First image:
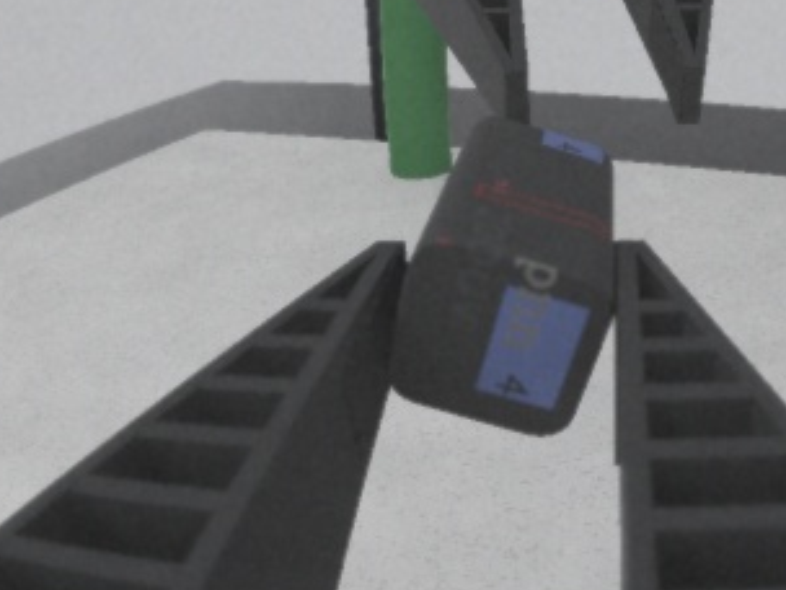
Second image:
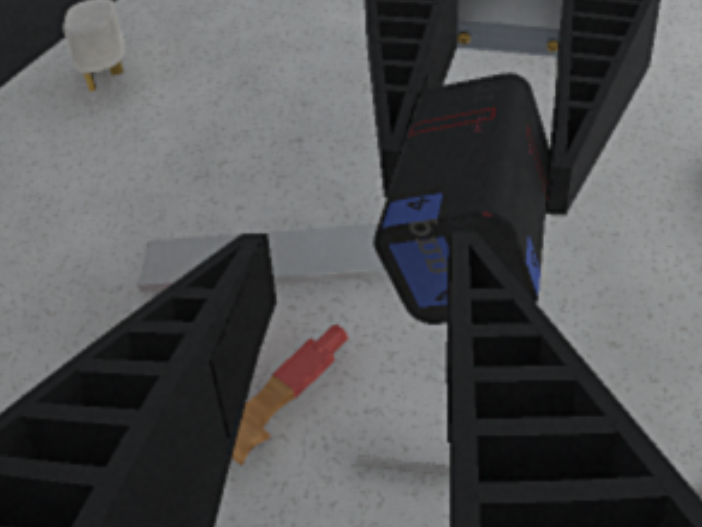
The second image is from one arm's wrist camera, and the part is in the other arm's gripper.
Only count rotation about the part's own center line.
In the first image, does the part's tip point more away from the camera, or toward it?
away
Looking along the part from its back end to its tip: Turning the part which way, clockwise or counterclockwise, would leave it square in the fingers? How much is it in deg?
counterclockwise, 19°
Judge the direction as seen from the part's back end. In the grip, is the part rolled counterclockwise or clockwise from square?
clockwise
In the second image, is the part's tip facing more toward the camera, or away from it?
toward
